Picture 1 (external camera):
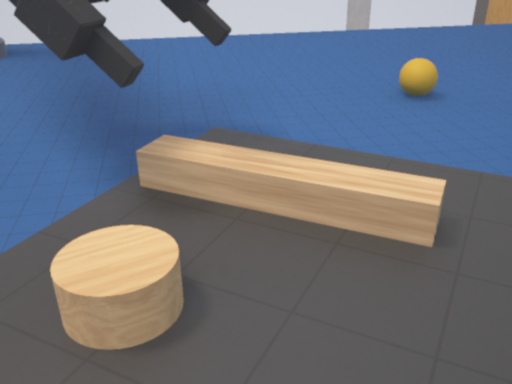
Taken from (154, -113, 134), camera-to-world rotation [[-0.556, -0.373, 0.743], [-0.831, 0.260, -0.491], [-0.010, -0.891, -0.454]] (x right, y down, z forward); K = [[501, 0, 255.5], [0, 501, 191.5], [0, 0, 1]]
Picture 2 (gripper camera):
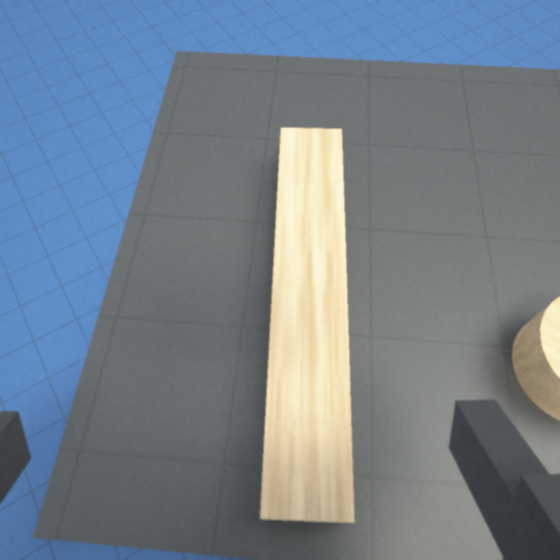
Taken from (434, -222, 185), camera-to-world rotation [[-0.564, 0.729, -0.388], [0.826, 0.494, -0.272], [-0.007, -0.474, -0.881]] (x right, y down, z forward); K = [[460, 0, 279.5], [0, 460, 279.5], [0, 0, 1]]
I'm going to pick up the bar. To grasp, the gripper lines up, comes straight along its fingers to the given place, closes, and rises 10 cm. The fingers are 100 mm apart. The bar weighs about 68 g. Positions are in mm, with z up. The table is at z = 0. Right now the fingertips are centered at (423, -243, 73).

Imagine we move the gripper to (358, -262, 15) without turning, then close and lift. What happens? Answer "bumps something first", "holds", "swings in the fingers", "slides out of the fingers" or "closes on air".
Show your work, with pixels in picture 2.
Open fingertips: (187, 295) and (428, 290)
Their height above the table: 15 mm
Way in: clear.
The fingers overlap it by 20 mm from their tips.
Width at the pads: 30 mm
Once gripped, the pads press on it head-on.
Weight: about 68 g
Center of mass: (308, 294)
The pads can hold that.
Answer: holds

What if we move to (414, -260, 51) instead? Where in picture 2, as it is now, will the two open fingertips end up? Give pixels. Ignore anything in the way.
(47, 384) and (384, 376)

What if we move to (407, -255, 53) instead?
(75, 374) and (414, 366)

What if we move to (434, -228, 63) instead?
(52, 518) and (473, 508)

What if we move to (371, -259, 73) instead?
(128, 246) and (473, 238)

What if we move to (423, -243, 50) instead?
(68, 446) and (423, 438)
